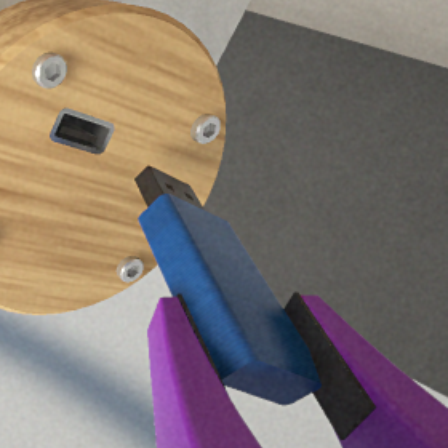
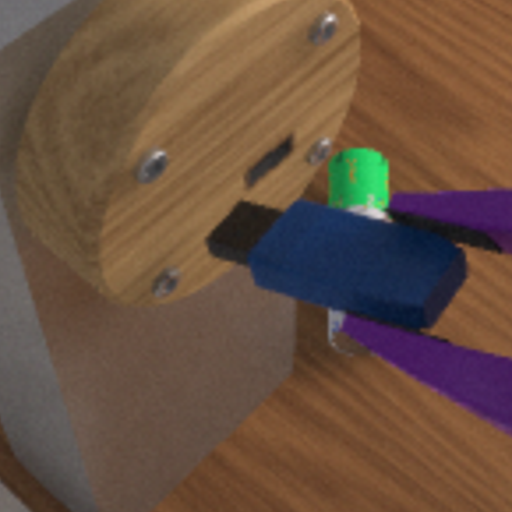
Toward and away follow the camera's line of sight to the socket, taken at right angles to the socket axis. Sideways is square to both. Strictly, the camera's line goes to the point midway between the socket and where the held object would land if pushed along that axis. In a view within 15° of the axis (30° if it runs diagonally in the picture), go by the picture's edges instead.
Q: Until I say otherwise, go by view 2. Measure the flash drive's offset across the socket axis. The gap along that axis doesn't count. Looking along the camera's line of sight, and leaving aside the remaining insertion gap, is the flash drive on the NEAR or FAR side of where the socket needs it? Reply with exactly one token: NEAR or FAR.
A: NEAR

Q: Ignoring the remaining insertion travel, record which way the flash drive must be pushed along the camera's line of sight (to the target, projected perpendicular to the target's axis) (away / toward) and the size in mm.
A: Away, 12.4 mm

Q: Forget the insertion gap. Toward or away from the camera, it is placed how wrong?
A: Too much toward the camera

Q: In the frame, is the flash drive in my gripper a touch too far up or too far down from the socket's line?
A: down

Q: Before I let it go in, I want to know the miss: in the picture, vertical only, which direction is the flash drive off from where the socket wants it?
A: Down

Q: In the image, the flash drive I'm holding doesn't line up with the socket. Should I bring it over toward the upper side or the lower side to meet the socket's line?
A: upper

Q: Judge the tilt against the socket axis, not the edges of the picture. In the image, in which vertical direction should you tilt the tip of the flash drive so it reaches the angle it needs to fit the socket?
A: Up

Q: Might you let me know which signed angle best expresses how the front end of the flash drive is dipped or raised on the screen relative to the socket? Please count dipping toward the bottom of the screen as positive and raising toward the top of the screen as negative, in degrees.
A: +19°

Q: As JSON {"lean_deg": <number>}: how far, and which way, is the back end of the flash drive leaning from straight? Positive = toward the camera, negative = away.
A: {"lean_deg": 12}

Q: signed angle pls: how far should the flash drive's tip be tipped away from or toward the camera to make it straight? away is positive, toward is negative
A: -12°

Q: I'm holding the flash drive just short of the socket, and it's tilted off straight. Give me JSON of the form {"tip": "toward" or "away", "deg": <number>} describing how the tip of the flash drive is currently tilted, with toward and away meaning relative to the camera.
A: {"tip": "away", "deg": 12}

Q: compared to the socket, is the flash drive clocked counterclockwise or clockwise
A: clockwise

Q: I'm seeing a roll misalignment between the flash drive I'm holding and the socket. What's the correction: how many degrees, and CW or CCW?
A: 4° CCW

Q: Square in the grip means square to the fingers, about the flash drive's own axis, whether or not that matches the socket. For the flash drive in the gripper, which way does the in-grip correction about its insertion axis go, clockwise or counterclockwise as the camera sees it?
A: counterclockwise

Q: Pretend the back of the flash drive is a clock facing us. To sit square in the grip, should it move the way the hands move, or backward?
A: It should move backward, 29°.
